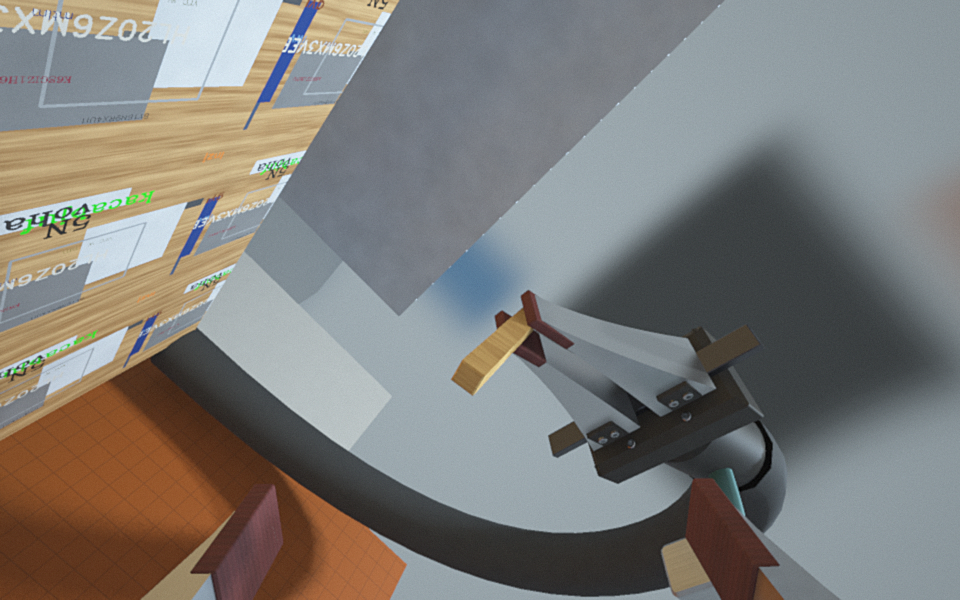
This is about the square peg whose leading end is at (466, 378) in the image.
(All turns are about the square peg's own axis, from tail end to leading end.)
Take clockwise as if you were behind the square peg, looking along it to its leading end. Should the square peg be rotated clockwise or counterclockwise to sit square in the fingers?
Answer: counterclockwise

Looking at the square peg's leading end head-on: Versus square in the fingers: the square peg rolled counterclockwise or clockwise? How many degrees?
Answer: counterclockwise, 20 degrees
